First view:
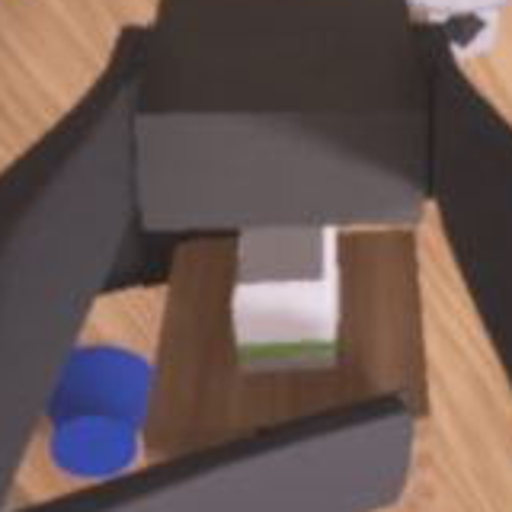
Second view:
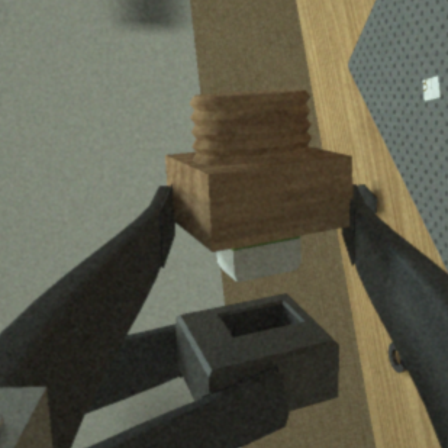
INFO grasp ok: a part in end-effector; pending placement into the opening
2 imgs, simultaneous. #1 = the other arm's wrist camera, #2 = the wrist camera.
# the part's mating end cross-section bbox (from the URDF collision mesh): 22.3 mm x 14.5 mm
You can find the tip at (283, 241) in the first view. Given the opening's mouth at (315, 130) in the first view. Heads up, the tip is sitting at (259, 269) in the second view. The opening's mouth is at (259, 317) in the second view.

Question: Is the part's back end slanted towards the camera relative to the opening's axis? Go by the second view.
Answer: No

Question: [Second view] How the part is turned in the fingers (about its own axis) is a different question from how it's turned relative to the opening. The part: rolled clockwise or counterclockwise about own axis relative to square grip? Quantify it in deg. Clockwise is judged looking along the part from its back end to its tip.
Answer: Counterclockwise, 24.3°

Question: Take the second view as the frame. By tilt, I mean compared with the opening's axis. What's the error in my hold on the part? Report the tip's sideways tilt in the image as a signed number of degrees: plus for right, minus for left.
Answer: 2.0°

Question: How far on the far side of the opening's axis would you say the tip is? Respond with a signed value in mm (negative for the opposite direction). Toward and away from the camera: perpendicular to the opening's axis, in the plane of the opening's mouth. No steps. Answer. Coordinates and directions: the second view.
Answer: -5.3

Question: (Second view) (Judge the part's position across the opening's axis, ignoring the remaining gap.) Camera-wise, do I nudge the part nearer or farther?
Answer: farther

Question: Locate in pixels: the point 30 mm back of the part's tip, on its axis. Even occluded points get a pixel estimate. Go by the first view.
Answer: (298, 391)

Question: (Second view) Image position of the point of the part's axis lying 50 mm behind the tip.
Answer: (251, 110)

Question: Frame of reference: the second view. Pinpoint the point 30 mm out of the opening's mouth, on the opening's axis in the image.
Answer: (258, 229)

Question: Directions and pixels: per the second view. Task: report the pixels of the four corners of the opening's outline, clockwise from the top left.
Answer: (219, 314), (282, 301), (301, 320), (234, 335)

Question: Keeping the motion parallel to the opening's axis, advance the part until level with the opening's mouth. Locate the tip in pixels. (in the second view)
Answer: (260, 325)

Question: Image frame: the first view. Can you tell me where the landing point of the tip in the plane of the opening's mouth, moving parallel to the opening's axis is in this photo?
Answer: (282, 138)

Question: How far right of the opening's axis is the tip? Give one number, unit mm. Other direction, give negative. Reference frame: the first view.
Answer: -5.0
